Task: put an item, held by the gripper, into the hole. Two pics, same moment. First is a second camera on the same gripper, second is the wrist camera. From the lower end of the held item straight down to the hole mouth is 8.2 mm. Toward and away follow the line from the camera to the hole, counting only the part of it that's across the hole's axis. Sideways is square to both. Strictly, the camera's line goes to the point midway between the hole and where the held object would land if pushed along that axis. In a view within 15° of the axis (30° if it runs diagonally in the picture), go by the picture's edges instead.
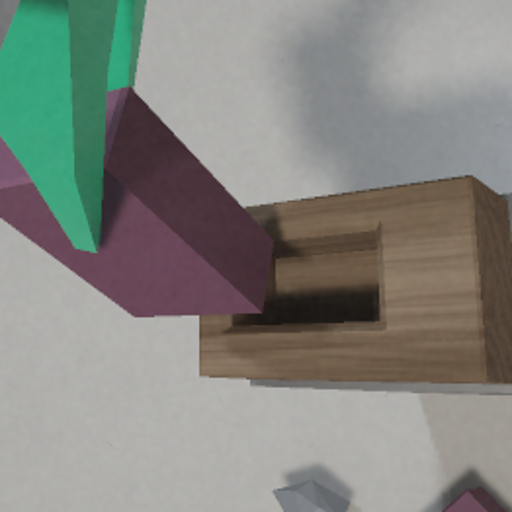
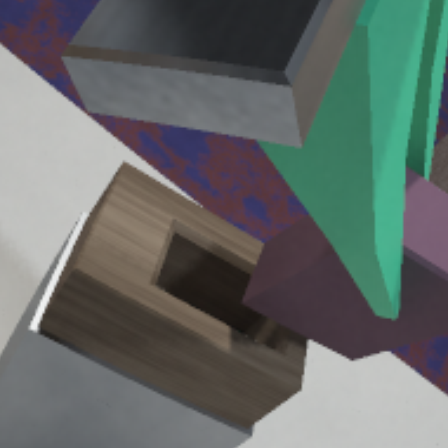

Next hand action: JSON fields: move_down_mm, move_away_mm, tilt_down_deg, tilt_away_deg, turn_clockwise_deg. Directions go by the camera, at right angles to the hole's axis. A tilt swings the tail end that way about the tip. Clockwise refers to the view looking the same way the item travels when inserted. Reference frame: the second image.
{"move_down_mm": -16.8, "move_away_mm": -8.6, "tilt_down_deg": -7, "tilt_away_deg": 18, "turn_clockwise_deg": 0}

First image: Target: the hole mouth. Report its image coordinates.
(296, 279)

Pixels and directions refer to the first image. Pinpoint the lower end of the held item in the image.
(203, 282)

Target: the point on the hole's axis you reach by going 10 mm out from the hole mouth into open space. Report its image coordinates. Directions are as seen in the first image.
(273, 274)

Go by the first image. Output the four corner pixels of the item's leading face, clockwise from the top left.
(154, 257), (271, 247), (260, 310), (140, 315)

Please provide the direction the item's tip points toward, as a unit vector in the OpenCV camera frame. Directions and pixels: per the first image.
[0.59, 0.50, 0.63]

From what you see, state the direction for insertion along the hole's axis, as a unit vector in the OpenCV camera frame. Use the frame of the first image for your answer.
[0.65, 0.18, 0.74]

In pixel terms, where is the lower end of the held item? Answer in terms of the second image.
(307, 303)

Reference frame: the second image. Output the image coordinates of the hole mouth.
(228, 286)

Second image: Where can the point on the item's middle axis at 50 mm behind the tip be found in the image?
(428, 249)

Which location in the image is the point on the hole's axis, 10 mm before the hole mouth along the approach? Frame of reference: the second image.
(248, 266)

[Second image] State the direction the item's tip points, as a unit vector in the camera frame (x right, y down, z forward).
[-0.59, 0.24, 0.77]

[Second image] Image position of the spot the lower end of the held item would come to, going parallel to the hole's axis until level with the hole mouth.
(289, 319)

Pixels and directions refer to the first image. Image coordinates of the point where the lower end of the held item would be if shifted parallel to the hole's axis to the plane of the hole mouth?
(223, 286)
